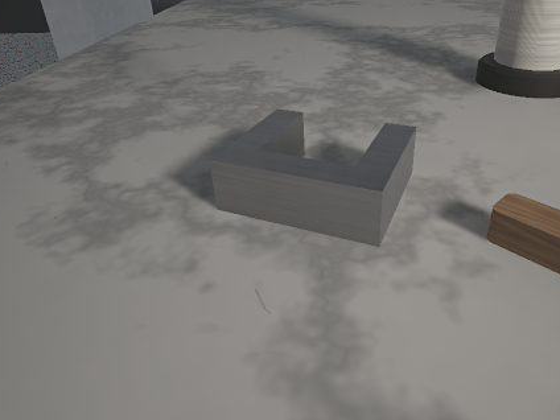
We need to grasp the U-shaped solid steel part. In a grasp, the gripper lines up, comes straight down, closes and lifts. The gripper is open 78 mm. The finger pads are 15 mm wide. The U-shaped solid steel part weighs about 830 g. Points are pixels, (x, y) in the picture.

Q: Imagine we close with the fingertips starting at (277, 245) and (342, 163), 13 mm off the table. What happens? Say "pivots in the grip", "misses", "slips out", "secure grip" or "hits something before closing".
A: secure grip
